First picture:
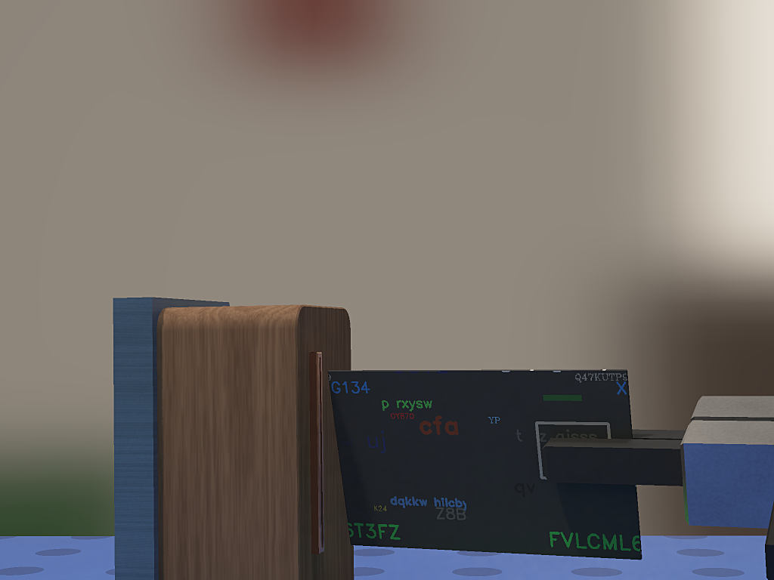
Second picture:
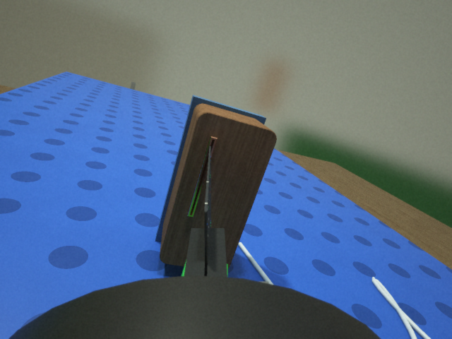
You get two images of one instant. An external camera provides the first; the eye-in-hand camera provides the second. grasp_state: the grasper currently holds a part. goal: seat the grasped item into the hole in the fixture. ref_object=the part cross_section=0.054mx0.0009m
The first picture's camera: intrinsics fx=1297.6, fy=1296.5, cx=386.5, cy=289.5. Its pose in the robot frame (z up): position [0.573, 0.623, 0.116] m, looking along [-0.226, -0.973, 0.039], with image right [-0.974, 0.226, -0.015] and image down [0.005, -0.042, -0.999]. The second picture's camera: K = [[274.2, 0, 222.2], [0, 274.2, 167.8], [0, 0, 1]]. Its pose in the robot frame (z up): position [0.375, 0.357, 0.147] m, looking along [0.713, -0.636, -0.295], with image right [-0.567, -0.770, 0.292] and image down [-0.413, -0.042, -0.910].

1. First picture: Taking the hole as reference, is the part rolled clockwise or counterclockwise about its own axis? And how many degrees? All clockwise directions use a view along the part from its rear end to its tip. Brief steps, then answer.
Across its tip, its midline runs from (328, 375) to (350, 540)
Matched to the hole, that would run from (338, 371) to (340, 547)
So it's rolled about 16° counterclockwise
Final answer: counterclockwise, 16 degrees
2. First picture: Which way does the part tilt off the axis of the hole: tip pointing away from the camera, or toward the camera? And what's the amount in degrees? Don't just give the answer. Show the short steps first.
If it were straight, the part would be seen about 73° from end-on
It's seen about 66° from end-on
Its rear end leans 73 - 66 = 7° toward the camera, so its tip points away from the camera
Final answer: away, 7 degrees
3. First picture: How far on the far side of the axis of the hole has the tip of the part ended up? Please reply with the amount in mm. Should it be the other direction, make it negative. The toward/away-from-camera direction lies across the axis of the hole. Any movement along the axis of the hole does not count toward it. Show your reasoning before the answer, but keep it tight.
The first picture: tip at (339, 459), hole at (321, 452)
The second picture: tip at (210, 186), hole at (201, 179)
Let g be the gap along the axis, d the offset away from the first picture's camera, and s the offset downward in the first picture
s ≈ 1.9 mm
In the first picture it looks 5.4 mm out along the axis: 0.95 g + 0.3 d = 5.4
In the second picture it looks 4.6 mm across the axis (right is positive): 0.86 d - 0.51 s = 4.6
Solving: g = 3.6 mm, d = 6.5 mm
Final answer: 6.5
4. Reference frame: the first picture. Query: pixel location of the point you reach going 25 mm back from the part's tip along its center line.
(420, 461)
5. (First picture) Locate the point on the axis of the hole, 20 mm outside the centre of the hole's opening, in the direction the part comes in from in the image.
(388, 452)
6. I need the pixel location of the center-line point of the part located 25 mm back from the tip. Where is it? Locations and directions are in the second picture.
(209, 203)
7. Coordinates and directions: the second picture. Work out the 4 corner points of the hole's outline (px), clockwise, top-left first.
(212, 140), (214, 141), (192, 214), (190, 213)
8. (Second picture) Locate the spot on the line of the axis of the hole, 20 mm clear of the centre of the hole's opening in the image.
(204, 192)
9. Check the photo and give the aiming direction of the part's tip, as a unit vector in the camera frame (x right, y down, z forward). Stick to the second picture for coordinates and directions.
[-0.03, -0.32, 0.95]
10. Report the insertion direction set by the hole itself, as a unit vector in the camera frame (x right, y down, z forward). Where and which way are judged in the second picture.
[-0.14, -0.35, 0.93]
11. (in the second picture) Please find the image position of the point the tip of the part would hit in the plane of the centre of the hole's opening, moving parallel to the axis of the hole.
(209, 184)
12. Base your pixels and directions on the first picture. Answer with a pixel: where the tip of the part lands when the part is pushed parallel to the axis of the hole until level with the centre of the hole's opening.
(327, 458)
